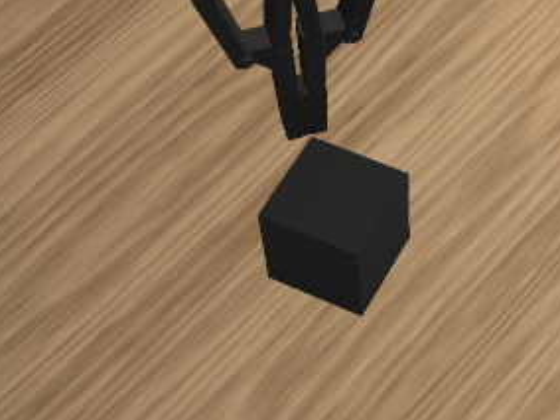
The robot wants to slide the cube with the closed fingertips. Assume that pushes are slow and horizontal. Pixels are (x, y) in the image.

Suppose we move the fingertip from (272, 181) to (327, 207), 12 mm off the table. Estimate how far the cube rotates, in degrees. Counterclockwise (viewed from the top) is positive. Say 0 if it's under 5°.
-30

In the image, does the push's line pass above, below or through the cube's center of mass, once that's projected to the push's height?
Above it

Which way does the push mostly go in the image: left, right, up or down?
right
